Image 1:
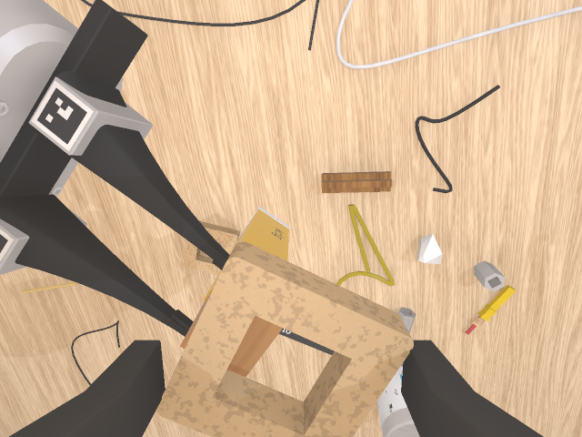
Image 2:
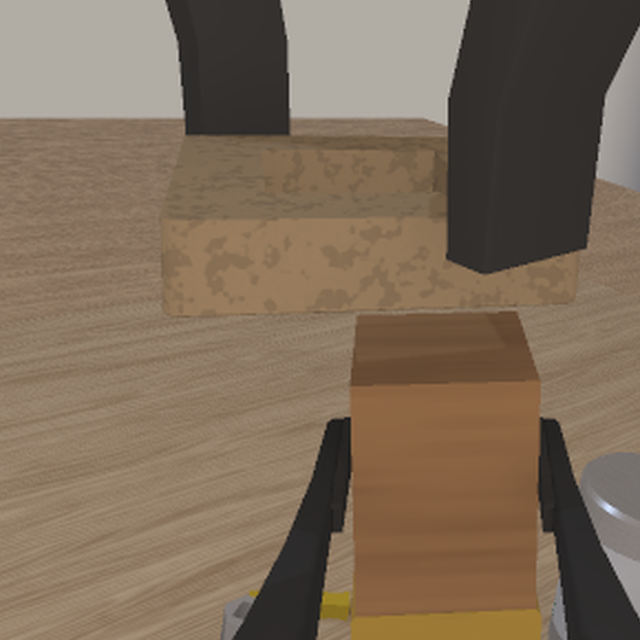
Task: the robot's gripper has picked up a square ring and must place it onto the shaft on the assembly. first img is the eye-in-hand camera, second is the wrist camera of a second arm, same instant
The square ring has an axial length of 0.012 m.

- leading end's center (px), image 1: (283, 349)
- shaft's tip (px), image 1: (230, 337)
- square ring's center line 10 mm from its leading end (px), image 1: (281, 373)
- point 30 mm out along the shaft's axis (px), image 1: (208, 406)
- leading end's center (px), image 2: (357, 248)
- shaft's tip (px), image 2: (441, 345)
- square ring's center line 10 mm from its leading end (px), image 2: (359, 183)
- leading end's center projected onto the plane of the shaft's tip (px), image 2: (359, 312)
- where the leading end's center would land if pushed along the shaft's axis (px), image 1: (283, 331)

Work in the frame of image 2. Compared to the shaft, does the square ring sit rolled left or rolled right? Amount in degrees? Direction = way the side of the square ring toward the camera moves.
right, 9°

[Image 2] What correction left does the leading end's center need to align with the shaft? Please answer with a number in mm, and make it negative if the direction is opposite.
-11.9

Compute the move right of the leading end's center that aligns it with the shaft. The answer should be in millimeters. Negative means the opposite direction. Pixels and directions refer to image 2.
11.9

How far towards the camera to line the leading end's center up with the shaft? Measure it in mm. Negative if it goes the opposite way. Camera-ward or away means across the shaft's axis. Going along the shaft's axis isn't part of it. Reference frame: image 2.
13.2

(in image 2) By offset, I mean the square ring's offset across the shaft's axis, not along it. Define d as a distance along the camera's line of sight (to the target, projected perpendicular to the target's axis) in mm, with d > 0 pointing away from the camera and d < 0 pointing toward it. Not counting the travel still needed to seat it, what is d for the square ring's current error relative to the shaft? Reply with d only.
13.2

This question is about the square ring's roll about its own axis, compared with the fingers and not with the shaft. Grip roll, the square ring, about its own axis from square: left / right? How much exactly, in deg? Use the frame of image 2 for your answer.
left, 26°

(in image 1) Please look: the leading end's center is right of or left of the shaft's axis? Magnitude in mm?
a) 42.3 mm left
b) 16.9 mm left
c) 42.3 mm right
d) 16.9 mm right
d

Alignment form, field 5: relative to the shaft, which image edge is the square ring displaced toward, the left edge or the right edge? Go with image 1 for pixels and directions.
Right edge
